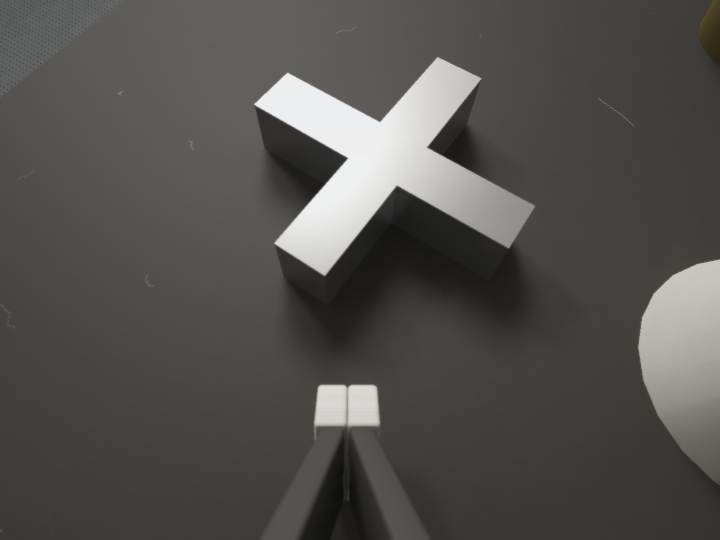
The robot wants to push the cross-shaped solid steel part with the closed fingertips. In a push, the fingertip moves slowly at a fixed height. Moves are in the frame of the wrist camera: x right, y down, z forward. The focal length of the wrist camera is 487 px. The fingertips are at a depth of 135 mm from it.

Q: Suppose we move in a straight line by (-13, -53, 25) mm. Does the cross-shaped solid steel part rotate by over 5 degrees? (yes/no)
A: yes

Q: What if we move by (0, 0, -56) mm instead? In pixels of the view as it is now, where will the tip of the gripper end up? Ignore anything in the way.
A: (338, 530)

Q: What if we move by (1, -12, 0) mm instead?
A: (351, 378)
